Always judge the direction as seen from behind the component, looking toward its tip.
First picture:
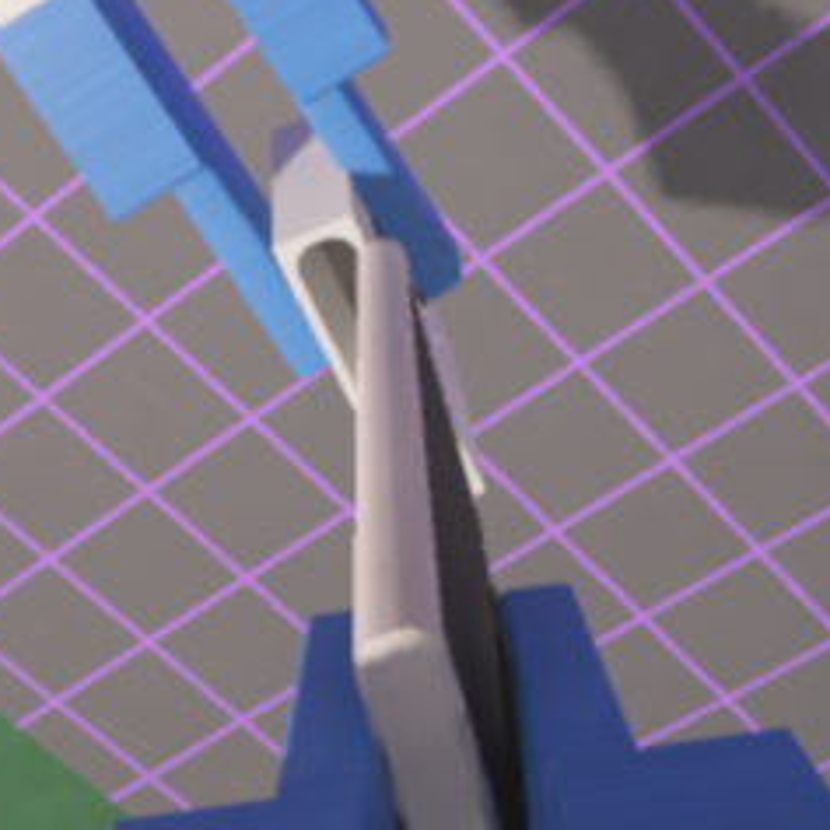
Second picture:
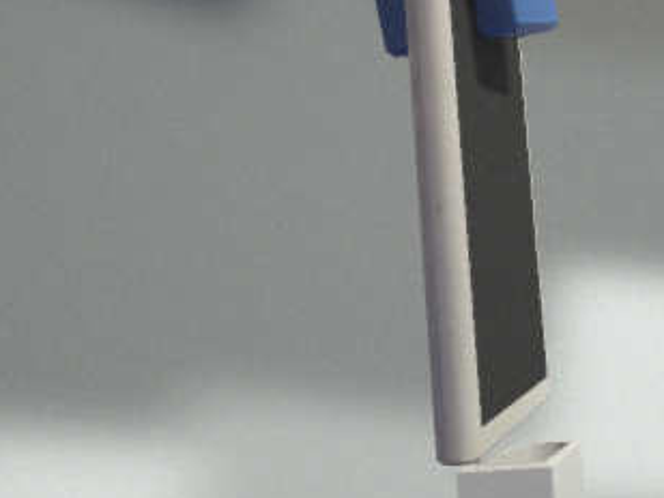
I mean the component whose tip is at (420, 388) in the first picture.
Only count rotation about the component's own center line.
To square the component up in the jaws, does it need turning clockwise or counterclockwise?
clockwise

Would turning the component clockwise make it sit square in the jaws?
yes
